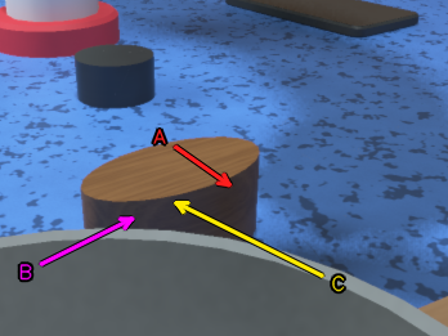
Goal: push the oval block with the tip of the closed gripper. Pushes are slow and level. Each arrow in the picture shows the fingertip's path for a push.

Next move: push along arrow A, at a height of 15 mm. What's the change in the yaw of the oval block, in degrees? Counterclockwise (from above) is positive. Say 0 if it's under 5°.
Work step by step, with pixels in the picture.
The push goes from (175, 146) to (229, 184).
In the picture, it goes mostly right.
The center of mass is at (175, 205).
The push's line passes above the center of mass.
Pushing right, above the center of mass, turns it clockwise.
Answer: -18
